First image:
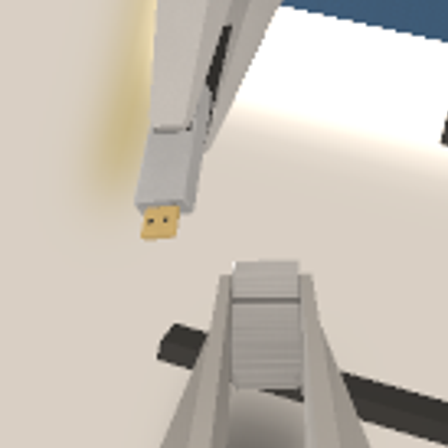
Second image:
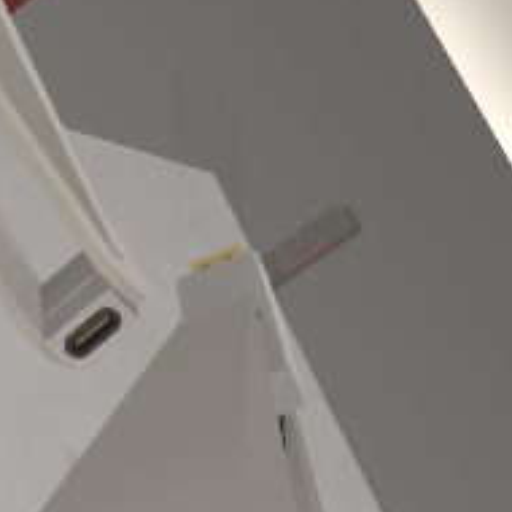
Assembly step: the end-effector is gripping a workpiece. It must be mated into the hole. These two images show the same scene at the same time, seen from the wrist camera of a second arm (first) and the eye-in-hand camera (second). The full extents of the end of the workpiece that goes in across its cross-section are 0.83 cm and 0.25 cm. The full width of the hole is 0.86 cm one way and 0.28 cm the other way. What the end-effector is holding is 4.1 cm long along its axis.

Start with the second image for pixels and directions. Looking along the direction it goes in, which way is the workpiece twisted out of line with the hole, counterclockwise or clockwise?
It's twisted 18.4° clockwise out of line.
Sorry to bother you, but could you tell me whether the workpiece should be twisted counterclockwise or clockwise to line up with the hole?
Counterclockwise
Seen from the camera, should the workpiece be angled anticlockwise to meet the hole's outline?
Yes
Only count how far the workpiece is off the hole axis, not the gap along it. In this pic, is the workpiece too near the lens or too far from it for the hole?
Too near
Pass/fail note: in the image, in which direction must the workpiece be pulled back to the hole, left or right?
Left
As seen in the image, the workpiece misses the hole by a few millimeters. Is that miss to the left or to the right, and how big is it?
To the right, 21.3 mm
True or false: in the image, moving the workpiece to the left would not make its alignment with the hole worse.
True
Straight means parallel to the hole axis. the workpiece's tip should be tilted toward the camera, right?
no
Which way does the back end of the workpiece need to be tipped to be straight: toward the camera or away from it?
The back end needs to be tipped toward the camera.
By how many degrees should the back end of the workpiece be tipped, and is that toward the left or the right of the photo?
3.9°, toward the right.
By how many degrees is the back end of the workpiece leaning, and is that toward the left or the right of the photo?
3.9°, toward the left.
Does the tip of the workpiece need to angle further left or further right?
Further left
